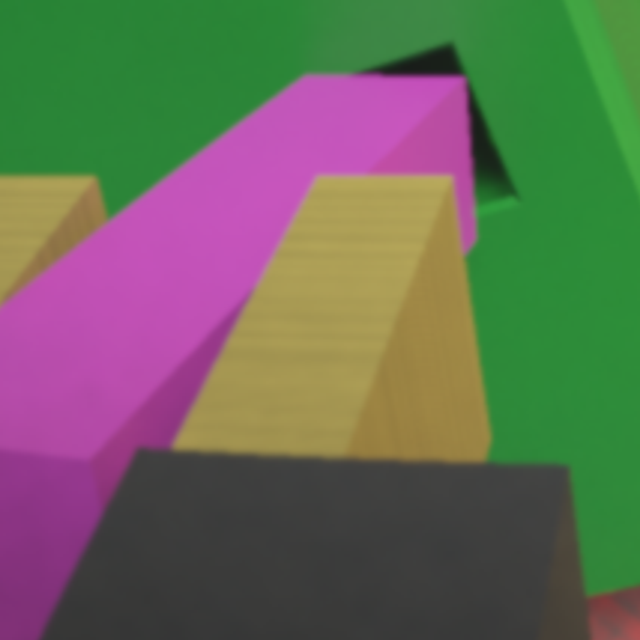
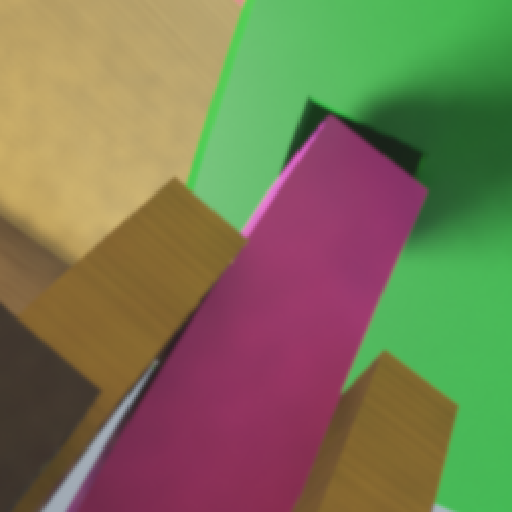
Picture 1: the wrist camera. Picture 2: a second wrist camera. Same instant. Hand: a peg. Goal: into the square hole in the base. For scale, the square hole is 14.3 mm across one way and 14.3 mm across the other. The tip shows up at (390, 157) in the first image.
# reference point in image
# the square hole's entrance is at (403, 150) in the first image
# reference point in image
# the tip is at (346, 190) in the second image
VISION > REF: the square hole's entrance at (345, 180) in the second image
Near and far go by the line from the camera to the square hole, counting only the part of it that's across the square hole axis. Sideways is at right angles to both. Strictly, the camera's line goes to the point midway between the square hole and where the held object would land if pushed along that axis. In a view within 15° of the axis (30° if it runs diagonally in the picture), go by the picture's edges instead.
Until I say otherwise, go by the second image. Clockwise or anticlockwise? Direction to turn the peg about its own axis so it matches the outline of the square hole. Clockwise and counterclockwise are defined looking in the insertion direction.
anticlockwise

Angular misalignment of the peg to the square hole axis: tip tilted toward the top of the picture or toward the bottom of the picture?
up

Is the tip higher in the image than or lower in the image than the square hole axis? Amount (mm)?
lower, 0.6 mm

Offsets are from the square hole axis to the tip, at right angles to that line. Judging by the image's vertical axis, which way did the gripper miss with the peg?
Down
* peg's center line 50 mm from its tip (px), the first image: (95, 465)
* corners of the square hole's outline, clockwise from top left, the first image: (295, 100), (448, 49), (512, 199), (363, 243)
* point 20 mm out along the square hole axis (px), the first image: (345, 269)
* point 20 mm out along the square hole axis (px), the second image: (284, 255)
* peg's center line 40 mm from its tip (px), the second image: (212, 437)
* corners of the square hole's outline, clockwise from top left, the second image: (311, 102), (422, 155), (380, 255), (274, 204)
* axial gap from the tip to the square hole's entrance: 1.6 mm
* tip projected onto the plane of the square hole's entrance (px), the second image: (350, 185)
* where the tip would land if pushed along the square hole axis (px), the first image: (394, 149)
